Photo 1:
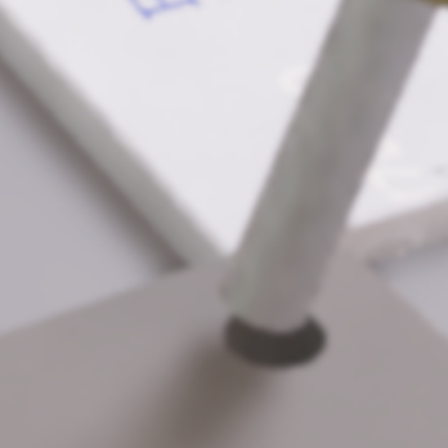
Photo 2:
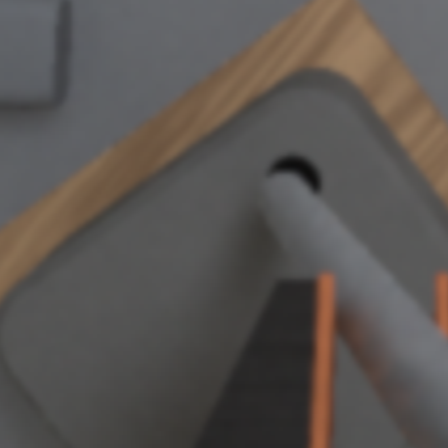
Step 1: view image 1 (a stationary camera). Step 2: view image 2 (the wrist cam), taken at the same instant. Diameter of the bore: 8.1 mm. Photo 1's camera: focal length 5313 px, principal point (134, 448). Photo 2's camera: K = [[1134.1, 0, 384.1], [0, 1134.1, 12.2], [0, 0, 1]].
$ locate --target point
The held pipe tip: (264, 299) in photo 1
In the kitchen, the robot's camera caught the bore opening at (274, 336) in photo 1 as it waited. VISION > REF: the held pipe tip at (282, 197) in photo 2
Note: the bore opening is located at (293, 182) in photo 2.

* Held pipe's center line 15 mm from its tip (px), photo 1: (328, 147)
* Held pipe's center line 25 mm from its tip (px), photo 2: (312, 236)
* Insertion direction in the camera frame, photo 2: [0.00, -0.07, 1.00]
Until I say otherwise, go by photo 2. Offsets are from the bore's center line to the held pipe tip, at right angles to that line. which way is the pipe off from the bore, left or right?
left
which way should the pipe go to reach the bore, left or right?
right
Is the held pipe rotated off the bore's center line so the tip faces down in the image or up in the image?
Down
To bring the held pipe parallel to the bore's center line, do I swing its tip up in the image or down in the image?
Up
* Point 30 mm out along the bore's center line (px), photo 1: (312, 18)
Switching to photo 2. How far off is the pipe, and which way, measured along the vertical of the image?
1 mm toward the bottom
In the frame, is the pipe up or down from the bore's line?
It's down from the line in the frame.
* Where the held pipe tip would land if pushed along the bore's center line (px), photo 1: (258, 344)
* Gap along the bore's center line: 4 mm
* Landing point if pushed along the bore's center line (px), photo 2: (285, 190)
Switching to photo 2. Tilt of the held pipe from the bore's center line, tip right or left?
Left
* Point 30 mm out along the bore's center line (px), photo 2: (273, 236)
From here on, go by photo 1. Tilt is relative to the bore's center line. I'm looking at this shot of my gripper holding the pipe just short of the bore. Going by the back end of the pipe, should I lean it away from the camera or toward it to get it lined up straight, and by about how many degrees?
Toward the camera, 2°
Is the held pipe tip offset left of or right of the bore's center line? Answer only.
Left
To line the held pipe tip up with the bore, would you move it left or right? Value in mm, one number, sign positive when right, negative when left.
+1
